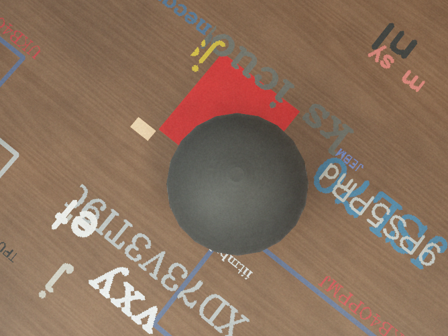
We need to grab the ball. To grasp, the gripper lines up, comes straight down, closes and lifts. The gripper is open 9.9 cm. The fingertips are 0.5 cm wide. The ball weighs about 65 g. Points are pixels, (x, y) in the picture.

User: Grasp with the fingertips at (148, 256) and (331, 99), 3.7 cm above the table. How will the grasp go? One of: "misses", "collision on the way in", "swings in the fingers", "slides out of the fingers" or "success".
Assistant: success
